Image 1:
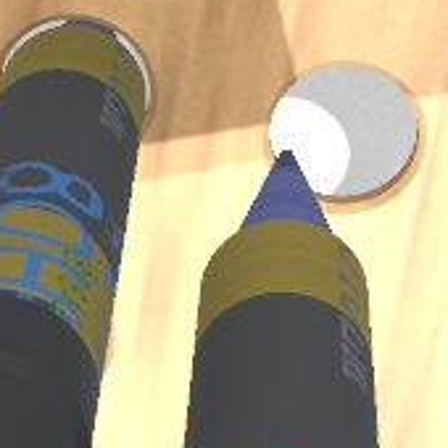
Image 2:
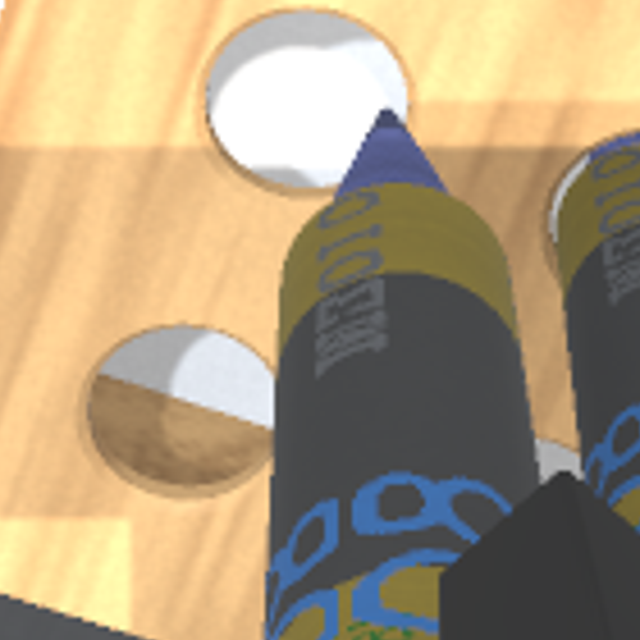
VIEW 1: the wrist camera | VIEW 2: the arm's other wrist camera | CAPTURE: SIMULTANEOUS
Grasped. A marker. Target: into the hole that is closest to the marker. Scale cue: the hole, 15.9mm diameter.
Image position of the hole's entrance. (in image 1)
[344, 138]
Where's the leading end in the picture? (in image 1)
[286, 155]
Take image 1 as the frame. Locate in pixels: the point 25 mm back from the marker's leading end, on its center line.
[284, 266]
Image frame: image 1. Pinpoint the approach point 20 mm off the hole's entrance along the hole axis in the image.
[353, 215]
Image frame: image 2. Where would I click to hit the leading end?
[387, 117]
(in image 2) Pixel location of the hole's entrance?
[306, 111]
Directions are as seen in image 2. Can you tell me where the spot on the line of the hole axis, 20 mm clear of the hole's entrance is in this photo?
[295, 225]
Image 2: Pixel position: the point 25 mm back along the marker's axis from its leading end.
[393, 254]
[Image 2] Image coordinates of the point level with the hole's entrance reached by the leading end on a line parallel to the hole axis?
[387, 109]
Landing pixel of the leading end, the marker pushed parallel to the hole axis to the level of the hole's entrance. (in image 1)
[286, 149]
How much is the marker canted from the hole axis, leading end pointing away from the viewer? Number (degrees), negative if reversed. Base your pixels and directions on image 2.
2
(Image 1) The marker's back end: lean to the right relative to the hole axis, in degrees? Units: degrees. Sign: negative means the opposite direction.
-1
